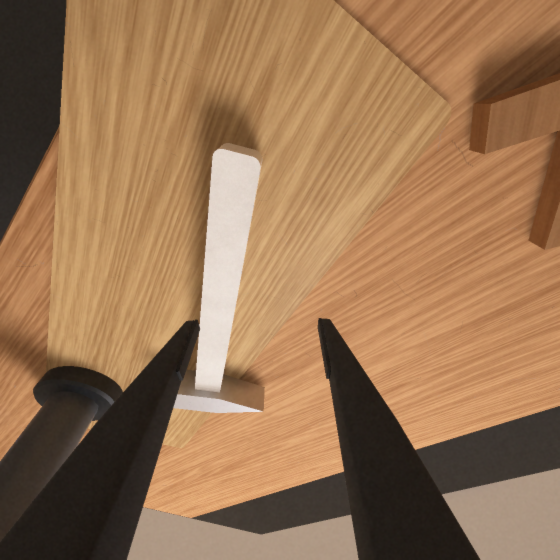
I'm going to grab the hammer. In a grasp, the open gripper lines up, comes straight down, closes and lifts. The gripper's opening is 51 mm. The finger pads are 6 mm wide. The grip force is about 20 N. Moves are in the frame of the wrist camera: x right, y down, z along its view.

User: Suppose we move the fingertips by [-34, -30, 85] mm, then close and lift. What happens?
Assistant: It swings in the fingers, since they grip too far from its center of mass.

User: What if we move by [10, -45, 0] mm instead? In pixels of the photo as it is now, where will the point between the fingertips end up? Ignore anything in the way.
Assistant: [282, 217]

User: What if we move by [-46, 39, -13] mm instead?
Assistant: [134, 431]

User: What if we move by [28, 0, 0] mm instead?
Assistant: [323, 323]

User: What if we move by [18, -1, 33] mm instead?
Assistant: [295, 310]

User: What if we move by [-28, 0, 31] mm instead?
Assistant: [212, 313]

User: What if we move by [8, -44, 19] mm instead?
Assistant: [276, 230]

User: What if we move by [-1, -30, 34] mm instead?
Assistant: [262, 260]
